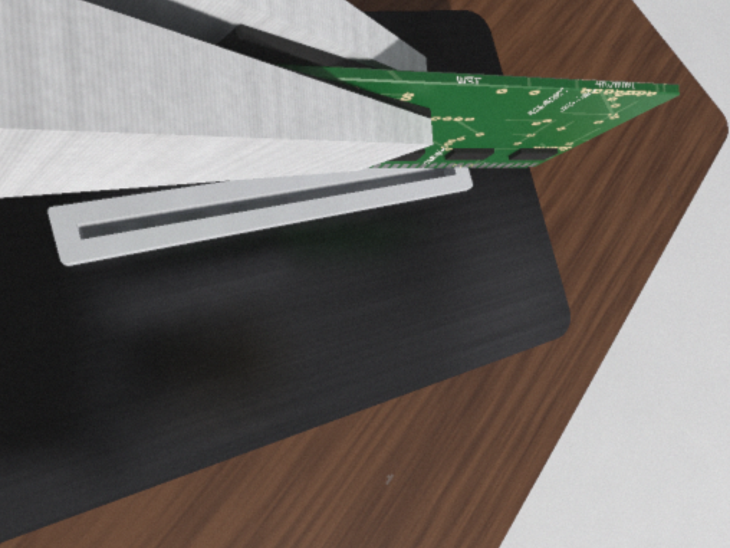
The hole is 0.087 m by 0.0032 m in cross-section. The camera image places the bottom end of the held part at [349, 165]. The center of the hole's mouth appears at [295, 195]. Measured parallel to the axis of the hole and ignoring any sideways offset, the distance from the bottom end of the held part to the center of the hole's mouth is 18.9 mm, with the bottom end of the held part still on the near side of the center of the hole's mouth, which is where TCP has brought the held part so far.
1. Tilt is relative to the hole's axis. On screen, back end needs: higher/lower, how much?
Higher, 5.5°

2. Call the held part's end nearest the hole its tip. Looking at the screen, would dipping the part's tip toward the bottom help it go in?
Yes
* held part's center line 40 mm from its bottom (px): [399, 88]
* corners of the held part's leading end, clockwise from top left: [125, 162], [525, 160], [525, 167], [126, 170]
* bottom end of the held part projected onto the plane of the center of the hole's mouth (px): [327, 191]

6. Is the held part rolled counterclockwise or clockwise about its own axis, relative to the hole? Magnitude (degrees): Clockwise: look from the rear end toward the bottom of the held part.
clockwise, 9.9°

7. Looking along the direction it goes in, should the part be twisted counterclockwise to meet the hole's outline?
Yes.
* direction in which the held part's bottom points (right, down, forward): [-0.30, 0.04, 0.95]

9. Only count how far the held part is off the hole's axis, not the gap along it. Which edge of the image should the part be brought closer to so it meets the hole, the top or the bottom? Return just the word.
bottom

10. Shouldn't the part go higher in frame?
No

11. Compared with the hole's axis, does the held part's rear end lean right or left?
left
